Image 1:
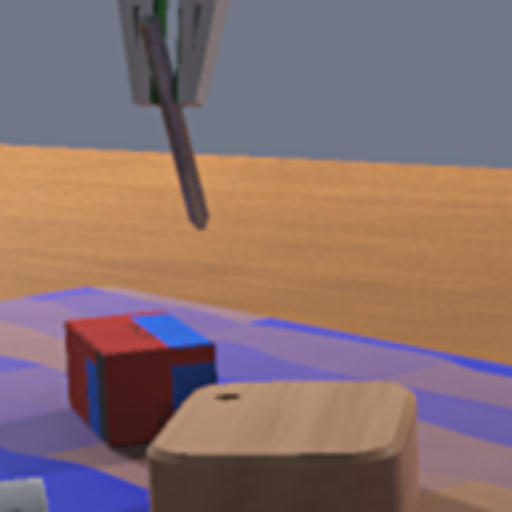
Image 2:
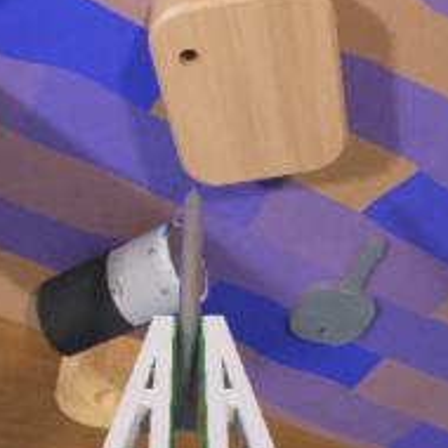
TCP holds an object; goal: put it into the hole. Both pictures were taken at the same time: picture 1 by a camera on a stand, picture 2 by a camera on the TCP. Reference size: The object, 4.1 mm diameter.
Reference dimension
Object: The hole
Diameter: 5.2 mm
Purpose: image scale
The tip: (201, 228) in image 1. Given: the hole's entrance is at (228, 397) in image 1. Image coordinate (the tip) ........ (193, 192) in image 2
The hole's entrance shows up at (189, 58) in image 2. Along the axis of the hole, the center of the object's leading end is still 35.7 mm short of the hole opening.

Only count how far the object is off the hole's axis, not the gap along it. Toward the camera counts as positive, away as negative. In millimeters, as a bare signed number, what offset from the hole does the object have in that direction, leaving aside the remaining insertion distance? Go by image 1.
11
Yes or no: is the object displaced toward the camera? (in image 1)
Yes
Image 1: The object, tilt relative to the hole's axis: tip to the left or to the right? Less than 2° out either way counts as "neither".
right
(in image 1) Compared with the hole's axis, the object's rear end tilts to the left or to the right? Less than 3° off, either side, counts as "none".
left
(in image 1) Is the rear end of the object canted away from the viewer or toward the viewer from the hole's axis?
toward
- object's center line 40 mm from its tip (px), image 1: (153, 36)
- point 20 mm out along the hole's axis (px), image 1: (223, 297)
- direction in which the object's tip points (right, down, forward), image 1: [0.19, 0.87, 0.45]
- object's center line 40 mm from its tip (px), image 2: (185, 408)
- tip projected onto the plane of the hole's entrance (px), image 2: (192, 97)
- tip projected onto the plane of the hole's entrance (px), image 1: (210, 411)
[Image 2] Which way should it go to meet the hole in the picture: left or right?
Left
